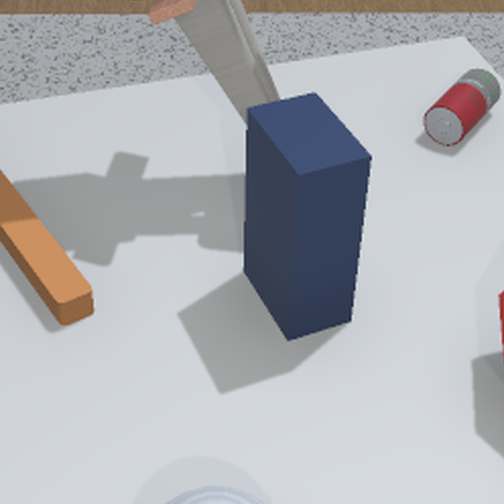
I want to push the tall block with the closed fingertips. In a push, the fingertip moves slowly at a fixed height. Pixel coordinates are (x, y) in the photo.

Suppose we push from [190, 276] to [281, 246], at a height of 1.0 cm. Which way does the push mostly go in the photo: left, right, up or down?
right

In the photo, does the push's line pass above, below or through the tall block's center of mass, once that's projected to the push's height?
Above it

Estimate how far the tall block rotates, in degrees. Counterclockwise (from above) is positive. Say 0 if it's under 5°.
-41
